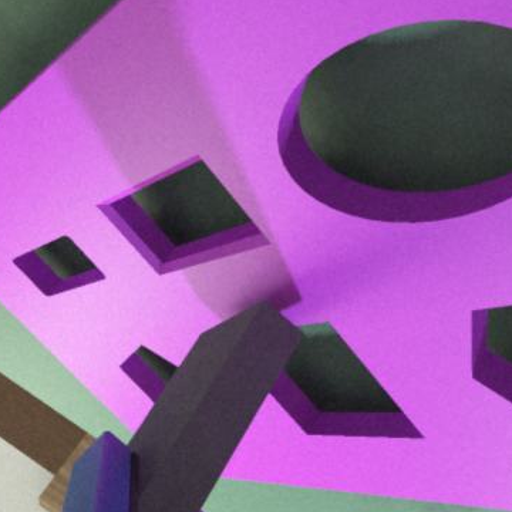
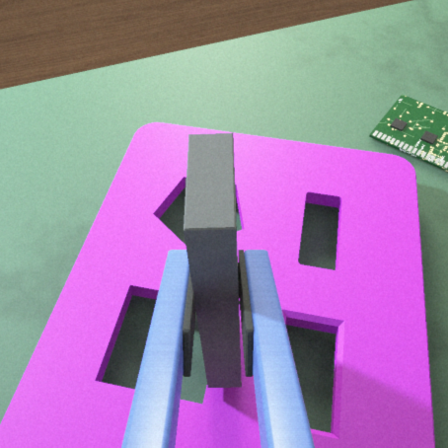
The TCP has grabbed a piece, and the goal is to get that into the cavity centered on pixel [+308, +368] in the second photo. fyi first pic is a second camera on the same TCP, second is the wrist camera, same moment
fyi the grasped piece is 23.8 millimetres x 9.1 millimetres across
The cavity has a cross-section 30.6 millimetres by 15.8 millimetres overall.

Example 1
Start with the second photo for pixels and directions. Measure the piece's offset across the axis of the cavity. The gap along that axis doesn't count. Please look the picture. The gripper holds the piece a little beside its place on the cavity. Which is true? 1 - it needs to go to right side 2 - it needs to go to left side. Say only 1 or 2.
1
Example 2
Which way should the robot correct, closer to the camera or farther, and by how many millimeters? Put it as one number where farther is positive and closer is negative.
-1 mm
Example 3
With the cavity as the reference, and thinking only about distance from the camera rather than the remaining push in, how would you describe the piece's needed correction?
Closer to the camera
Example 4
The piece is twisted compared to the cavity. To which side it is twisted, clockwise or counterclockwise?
Counterclockwise
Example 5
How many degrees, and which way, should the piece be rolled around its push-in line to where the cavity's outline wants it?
12° clockwise.
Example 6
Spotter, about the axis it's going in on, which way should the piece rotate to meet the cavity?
Clockwise
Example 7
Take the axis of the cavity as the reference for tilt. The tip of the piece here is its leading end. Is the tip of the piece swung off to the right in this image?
Yes.
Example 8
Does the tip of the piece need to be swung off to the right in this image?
No.
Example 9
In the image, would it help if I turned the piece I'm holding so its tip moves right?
No
